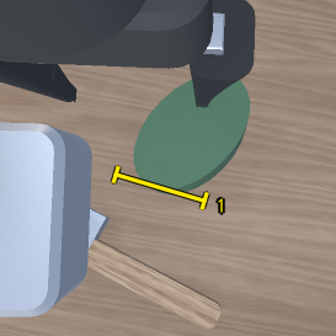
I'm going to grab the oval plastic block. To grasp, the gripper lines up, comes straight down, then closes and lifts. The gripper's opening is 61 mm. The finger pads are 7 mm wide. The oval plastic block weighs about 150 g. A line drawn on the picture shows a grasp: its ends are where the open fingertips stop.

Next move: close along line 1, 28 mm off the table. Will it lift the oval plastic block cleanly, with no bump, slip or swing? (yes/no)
no
